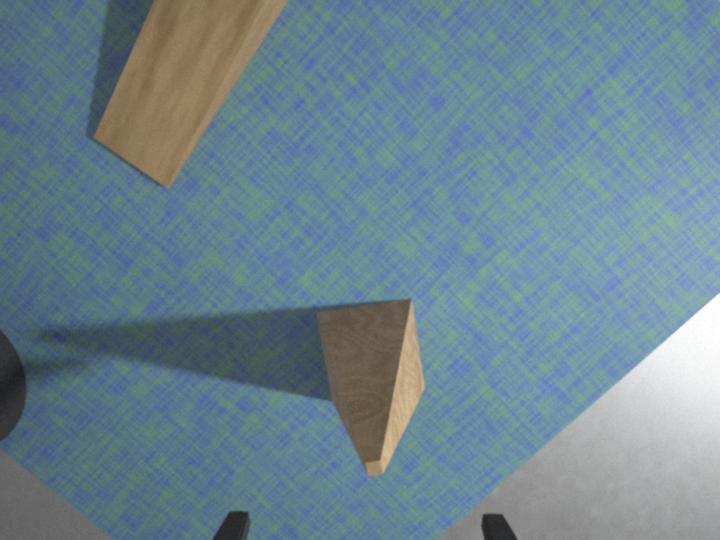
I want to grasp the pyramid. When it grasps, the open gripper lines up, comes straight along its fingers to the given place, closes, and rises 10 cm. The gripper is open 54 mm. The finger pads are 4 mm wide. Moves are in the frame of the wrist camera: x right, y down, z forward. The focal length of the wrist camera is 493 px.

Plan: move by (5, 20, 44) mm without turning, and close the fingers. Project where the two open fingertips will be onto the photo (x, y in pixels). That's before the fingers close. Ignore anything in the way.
(297, 512) and (465, 513)

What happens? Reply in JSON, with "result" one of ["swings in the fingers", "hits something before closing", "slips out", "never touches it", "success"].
{"result": "never touches it"}

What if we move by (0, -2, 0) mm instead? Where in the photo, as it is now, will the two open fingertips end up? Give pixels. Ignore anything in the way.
(249, 509) and (481, 511)
